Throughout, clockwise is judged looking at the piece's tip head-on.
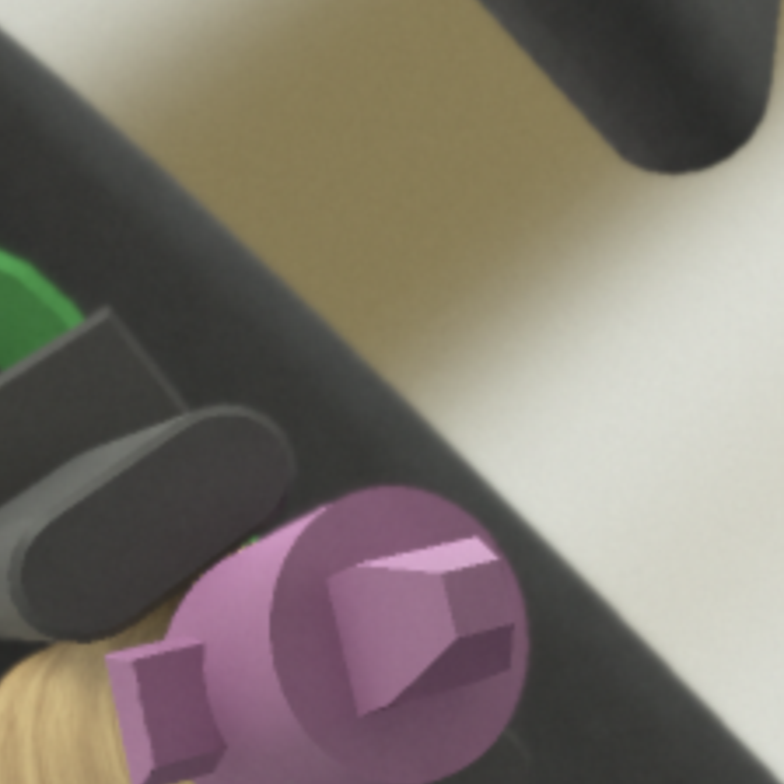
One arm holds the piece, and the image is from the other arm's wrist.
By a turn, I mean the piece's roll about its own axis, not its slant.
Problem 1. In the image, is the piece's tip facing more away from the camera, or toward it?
toward
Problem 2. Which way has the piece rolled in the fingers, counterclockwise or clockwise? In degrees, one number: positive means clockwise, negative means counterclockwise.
+26
